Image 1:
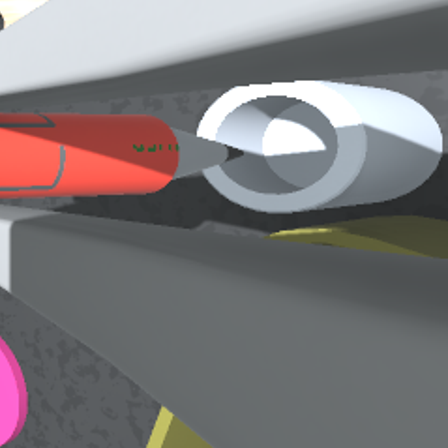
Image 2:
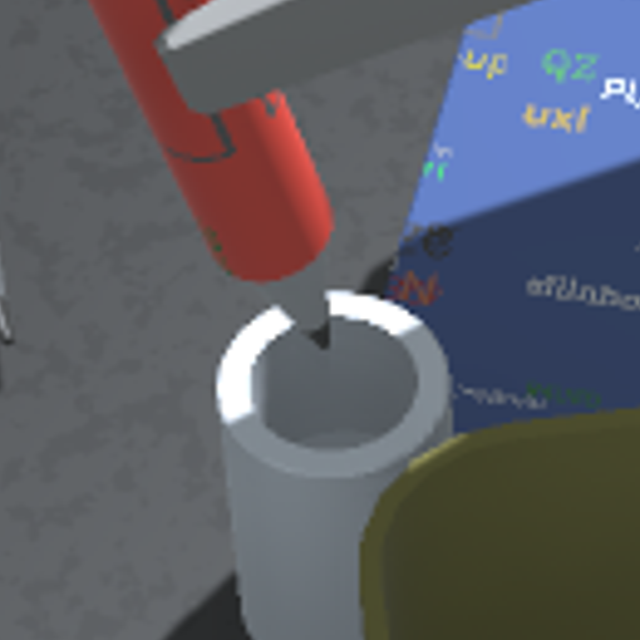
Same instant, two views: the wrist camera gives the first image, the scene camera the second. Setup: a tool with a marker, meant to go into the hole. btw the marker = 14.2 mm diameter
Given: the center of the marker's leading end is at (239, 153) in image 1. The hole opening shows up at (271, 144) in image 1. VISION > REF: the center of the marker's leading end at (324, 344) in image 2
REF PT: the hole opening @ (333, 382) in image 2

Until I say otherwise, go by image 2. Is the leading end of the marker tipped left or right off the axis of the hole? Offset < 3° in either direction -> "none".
right
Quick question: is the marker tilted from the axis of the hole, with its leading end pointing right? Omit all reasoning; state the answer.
yes
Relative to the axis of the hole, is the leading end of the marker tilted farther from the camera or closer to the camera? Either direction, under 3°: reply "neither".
farther
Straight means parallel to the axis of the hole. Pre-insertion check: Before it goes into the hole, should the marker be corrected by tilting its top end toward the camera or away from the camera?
Its top end should be tilted 4.5° away from the camera.
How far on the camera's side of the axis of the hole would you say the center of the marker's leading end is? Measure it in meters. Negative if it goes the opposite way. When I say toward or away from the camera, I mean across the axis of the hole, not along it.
0.002
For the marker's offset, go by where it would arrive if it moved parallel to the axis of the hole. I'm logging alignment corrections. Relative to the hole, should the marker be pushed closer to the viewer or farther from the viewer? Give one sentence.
It should be pushed farther from the viewer.
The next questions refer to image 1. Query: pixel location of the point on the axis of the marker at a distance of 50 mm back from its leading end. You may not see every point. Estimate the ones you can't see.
(20, 155)
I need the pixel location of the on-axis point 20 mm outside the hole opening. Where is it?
(219, 144)
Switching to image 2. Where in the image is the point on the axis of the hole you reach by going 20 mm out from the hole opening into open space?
(323, 272)
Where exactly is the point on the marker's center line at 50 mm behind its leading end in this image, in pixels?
(207, 92)
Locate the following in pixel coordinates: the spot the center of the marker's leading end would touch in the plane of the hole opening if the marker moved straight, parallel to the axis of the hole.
(328, 396)
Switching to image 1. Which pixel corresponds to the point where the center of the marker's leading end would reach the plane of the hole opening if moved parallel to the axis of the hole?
(263, 152)
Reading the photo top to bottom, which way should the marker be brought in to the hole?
Toward the top
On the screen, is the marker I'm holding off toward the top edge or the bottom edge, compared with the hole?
bottom
